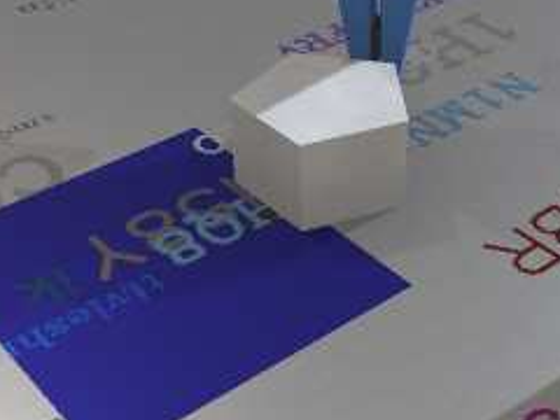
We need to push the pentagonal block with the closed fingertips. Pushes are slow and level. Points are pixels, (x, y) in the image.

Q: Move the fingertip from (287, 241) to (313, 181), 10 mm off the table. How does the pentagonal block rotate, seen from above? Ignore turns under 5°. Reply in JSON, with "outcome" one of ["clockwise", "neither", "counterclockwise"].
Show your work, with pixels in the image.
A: In the image, it goes mostly up.
The center of mass is at (325, 136). Projected to the push's height, it's at (325, 154).
The push's line passes through the center of mass.
Pushing up, through the center of mass, slides it with almost no turn.
Answer: {"outcome": "neither"}
